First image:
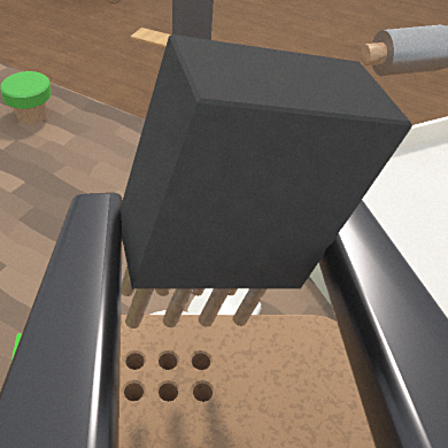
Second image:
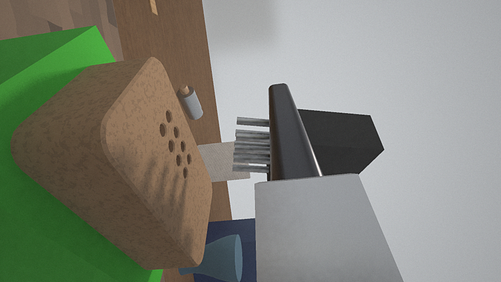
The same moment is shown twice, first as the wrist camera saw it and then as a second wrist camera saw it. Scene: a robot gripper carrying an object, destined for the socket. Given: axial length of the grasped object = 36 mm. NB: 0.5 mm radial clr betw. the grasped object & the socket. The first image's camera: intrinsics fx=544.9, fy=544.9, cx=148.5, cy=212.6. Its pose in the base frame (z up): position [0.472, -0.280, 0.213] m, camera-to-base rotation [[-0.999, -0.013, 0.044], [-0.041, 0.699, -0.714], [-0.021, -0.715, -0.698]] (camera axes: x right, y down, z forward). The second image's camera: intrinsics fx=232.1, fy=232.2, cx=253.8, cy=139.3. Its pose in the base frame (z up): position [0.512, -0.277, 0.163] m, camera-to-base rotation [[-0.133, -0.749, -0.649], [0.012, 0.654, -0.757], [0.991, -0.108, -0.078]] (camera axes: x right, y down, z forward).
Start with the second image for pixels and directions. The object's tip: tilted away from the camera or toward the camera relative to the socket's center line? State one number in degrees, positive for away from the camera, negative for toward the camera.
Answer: -10.9
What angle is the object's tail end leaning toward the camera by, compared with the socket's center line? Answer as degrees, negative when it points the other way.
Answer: -10.9
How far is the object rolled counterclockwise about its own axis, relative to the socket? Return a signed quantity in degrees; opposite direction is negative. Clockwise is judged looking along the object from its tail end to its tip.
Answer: 11.6
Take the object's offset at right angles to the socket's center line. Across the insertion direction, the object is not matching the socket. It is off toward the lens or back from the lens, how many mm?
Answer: Back from the lens, 5.3 mm.
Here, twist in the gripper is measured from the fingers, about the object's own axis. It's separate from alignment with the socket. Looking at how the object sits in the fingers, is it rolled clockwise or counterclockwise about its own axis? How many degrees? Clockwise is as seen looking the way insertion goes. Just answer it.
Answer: Counterclockwise, 9.5°
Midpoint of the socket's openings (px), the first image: (151, 375)
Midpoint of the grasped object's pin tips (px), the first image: (183, 305)
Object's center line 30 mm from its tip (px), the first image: (267, 127)
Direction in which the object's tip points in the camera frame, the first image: [-0.24, 0.71, 0.67]
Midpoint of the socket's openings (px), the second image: (177, 146)
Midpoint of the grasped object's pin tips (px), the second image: (234, 145)
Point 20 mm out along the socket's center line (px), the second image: (255, 138)
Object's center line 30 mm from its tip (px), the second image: (338, 152)
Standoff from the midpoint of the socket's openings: 0.0137 m
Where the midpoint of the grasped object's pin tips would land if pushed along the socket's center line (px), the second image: (186, 151)
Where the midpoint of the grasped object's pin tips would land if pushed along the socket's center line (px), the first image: (181, 358)
